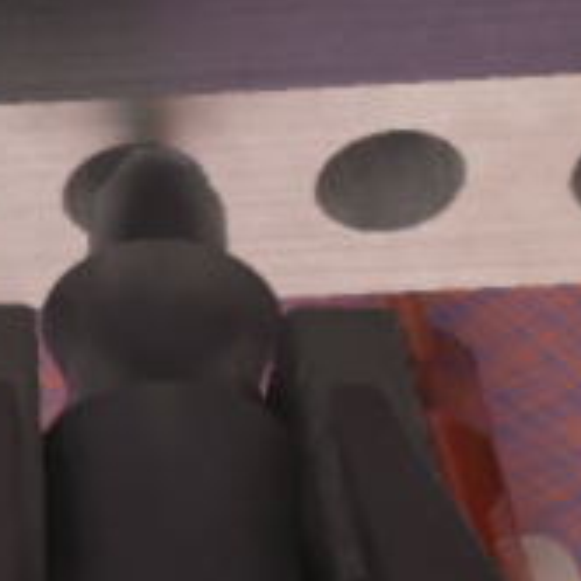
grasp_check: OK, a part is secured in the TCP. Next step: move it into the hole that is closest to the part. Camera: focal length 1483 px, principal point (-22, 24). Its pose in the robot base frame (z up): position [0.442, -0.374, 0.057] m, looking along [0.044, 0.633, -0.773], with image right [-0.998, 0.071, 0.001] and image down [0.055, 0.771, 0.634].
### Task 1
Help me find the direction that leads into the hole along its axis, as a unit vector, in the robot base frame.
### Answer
[0.00, 0.00, -1.00]
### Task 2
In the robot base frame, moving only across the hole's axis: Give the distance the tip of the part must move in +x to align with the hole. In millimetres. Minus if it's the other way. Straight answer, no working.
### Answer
1.6
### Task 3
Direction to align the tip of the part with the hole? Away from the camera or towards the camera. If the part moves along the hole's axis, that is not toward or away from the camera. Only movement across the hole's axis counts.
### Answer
Away
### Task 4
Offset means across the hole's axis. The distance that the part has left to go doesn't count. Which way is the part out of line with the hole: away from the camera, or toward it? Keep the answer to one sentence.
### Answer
It is out of line toward the camera.
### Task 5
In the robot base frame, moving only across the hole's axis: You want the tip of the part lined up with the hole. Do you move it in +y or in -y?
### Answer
+y
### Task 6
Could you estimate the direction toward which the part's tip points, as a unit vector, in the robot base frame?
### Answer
[-0.07, 0.08, -0.99]
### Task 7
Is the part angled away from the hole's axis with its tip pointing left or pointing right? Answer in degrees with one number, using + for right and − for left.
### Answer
3
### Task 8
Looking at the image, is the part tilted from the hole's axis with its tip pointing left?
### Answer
No
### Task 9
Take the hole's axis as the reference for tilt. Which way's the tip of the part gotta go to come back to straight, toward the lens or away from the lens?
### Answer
Toward
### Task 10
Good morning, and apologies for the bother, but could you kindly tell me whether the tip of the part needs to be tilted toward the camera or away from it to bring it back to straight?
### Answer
Toward
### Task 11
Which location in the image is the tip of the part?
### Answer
(154, 169)
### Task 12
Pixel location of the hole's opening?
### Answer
(136, 197)
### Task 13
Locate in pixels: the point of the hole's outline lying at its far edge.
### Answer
(142, 246)
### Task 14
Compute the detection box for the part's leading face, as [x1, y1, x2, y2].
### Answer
[124, 146, 184, 192]
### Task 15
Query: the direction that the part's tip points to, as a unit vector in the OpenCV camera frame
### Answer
[0.07, -0.57, 0.82]
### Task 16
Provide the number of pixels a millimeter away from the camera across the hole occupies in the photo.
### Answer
7.2
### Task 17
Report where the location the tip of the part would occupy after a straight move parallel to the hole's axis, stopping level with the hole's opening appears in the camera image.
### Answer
(152, 156)
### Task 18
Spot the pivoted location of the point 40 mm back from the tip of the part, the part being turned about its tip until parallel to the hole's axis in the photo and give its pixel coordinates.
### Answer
(205, 559)
